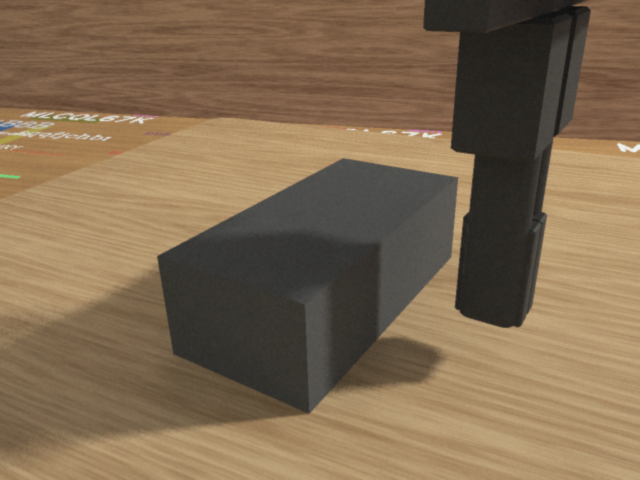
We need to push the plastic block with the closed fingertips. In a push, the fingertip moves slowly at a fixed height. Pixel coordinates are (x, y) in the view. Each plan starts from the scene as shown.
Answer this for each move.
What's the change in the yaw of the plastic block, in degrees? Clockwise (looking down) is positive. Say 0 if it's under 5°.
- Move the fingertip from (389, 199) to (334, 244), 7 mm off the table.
-6
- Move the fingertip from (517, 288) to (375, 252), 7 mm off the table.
-26
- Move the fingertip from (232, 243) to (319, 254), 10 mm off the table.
11
